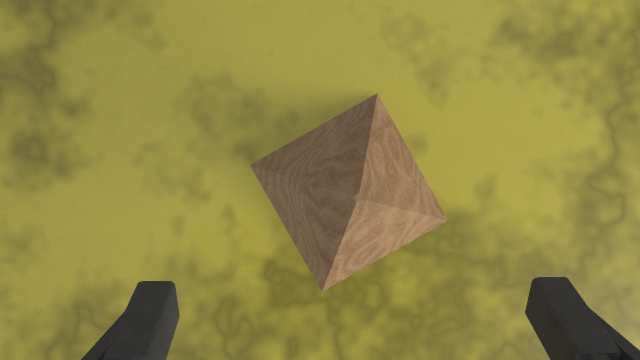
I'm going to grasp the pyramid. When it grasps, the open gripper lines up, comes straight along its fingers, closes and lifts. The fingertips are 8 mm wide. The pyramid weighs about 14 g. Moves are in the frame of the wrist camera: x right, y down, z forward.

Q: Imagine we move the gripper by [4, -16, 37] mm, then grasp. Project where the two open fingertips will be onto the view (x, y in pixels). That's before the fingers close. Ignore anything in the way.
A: [224, 217] and [490, 215]

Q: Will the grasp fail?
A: Yes.

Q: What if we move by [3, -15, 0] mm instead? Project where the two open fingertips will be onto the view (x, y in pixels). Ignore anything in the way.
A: [189, 234] and [538, 231]
